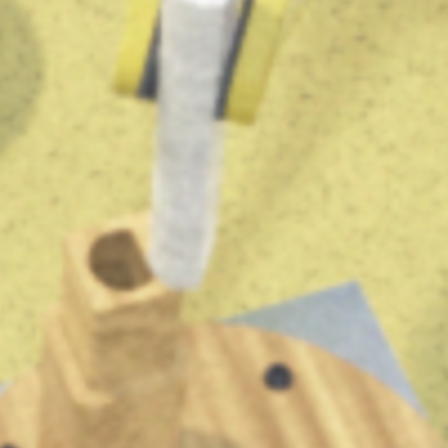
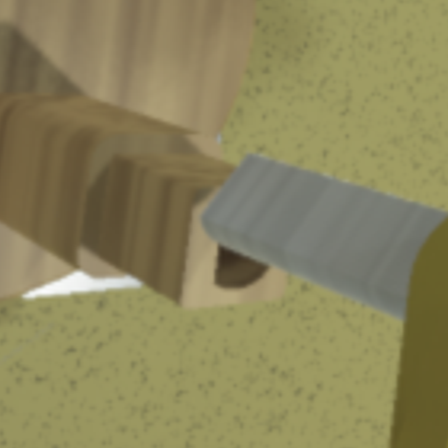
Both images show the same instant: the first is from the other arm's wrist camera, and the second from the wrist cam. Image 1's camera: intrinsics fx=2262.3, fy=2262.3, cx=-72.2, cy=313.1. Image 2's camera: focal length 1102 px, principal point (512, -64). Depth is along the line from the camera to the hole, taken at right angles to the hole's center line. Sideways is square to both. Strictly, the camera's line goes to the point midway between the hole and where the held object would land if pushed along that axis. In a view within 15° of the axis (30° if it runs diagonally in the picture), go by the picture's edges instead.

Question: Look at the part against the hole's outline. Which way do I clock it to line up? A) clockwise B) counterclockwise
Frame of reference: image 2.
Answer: B
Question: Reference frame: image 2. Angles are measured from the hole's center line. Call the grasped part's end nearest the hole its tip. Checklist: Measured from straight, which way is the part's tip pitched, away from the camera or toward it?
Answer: The tip is pitched 2° toward the camera.
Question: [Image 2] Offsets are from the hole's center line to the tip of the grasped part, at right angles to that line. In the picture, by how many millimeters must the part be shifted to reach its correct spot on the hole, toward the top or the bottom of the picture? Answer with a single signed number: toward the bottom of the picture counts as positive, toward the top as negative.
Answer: +3.6 mm
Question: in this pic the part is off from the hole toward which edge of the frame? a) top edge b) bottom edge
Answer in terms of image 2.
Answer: a
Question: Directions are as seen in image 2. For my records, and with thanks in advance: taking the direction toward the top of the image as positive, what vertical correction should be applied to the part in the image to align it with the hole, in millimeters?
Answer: -3.6 mm
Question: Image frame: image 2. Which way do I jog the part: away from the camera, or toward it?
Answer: away
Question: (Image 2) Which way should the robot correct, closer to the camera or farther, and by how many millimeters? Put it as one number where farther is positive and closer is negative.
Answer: +6.6 mm
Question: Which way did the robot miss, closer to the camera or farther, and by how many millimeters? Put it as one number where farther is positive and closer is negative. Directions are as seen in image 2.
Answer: -6.6 mm
